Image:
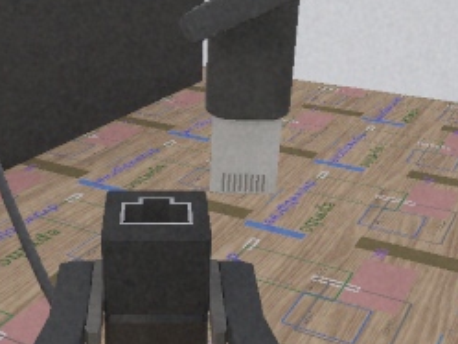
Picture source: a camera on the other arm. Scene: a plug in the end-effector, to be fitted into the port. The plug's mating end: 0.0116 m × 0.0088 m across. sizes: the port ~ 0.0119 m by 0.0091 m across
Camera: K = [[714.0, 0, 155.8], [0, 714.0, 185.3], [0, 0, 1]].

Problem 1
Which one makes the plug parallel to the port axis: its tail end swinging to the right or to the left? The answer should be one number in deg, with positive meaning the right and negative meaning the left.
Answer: 0

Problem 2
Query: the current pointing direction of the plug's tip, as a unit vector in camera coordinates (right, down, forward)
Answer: [0.00, 0.89, 0.46]

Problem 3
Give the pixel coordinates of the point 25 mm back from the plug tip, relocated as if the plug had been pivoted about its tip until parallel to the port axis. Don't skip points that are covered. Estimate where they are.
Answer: (250, 51)

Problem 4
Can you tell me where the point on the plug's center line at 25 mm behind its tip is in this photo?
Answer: (250, 51)

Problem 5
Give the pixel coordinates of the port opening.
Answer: (156, 213)

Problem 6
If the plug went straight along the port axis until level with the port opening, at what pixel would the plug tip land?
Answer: (240, 214)

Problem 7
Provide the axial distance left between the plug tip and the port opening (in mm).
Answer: 6 mm

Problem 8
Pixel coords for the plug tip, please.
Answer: (241, 185)

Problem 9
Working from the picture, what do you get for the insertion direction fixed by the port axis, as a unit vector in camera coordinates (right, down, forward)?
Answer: [0.00, 0.89, 0.46]

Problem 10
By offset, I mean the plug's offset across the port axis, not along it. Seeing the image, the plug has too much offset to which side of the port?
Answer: The right

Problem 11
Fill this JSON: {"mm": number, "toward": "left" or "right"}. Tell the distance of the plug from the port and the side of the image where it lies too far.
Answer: {"mm": 16, "toward": "right"}
